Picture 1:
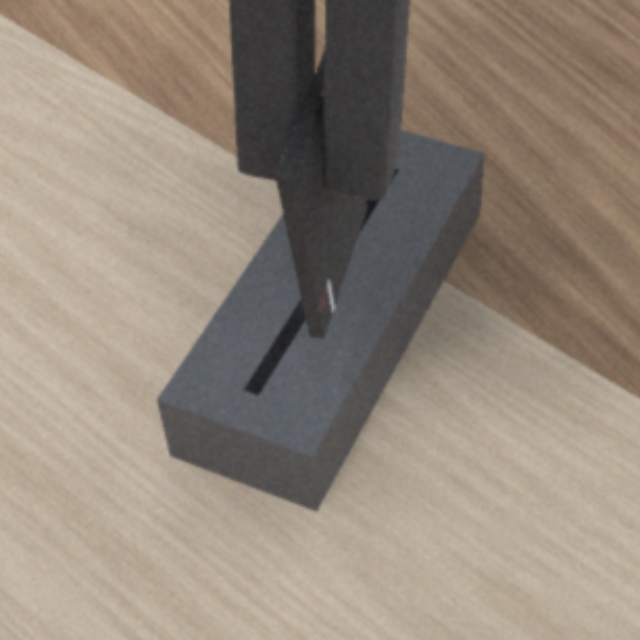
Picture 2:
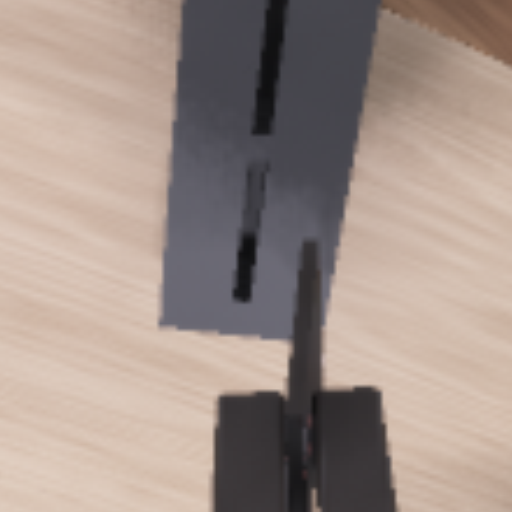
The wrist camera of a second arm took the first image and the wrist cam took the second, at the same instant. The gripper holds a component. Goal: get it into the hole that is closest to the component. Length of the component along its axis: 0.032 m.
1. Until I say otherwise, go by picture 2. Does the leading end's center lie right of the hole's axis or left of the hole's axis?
Right
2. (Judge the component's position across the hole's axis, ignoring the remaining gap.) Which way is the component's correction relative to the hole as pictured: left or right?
Left
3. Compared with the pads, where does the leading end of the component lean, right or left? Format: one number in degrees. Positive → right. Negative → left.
+6
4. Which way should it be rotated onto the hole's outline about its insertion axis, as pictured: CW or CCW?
CW
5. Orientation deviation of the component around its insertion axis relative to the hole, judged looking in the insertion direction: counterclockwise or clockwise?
counterclockwise
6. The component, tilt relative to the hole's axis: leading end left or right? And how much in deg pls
Right, 3 degrees
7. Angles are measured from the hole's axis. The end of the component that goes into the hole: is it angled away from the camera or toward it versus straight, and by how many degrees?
Toward the camera, 4°
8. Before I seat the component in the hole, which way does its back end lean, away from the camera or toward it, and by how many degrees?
Away from the camera, by 4 degrees.
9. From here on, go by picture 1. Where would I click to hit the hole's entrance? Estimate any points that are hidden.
(287, 335)
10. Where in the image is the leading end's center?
(339, 271)
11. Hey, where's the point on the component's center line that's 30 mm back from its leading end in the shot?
(312, 116)
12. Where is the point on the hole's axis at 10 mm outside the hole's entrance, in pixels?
(282, 291)
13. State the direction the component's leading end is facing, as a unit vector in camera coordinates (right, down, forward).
[0.12, 0.58, 0.80]
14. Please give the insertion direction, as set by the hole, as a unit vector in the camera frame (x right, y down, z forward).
[0.04, 0.63, 0.78]
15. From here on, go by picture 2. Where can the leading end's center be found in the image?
(313, 311)
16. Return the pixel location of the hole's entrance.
(249, 233)
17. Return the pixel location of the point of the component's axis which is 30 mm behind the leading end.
(298, 478)
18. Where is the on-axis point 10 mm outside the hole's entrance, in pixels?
(246, 271)
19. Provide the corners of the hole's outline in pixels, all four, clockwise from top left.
(248, 159), (267, 161), (250, 302), (232, 300)
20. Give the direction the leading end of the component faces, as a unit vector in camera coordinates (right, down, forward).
[0.11, -0.71, 0.70]
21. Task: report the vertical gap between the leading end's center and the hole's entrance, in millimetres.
18.2 mm
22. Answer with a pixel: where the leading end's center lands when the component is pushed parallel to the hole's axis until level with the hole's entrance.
(313, 240)
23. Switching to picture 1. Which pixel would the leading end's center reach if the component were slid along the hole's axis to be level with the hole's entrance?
(343, 353)
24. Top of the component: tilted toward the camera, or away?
Toward
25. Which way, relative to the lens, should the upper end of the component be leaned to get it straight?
Away from the lens
